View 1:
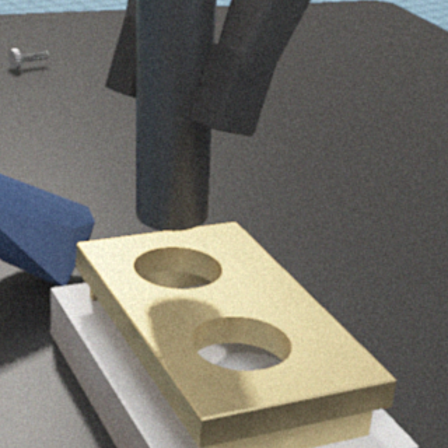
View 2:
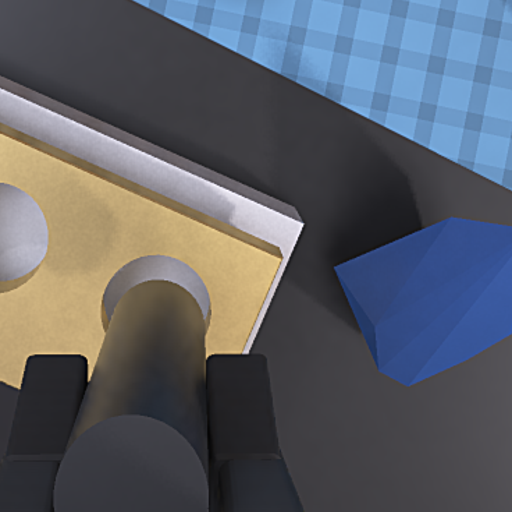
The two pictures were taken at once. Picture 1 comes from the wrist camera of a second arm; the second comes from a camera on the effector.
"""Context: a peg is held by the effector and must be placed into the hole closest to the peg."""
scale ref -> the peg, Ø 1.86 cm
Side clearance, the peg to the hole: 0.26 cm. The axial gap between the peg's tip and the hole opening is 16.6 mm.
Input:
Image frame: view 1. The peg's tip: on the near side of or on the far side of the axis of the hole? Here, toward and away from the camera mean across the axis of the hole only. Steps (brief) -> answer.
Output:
View 1: tip at (172, 213), hole at (177, 267)
View 2: tip at (157, 329), hole at (156, 310)
Let g be the gap along the axis, d the offset away from view 1's camera, and s the offset to the right in view 1
s ≈ -2.5 mm
In view 1 it looks 13.8 mm out along the axis: 0.88 g + 0.47 d = 13.8
In view 2 it looks 0.6 mm across the axis (right is positive): 0.7 d - 0.71 s = 0.6
Solving: g = 16.6 mm, d = -1.7 mm
=> near side

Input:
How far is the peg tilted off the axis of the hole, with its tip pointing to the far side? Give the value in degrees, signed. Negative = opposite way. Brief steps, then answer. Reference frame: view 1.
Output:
Tip at (172, 213)
50 mm back along its center line: (175, 29)
If it were straight, that would be at (184, 23)
The difference has a component of 5.3 px to the near side
At about 1.18 px/mm, that's 5.3 / 1.18 = 4.5 mm
Its back end leans asin(4.5 / 50) = 5° that way, so its tip points to the far side
=> 5

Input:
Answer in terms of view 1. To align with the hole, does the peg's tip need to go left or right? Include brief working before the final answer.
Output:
Tip at (172, 213), hole at (177, 267)
Gap along the axis ≈ 16.6 mm
Pushed straight in, it lands at (168, 269)
Its miss has a component of 9.4 px left
Scale that way ≈ 3.78 px/mm
Offset = 9.4 / 3.78 = 2.5 mm
=> right
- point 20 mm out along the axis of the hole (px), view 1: (182, 198)
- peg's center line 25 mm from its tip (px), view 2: (150, 377)
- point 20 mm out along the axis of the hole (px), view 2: (153, 352)
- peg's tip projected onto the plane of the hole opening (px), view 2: (159, 297)
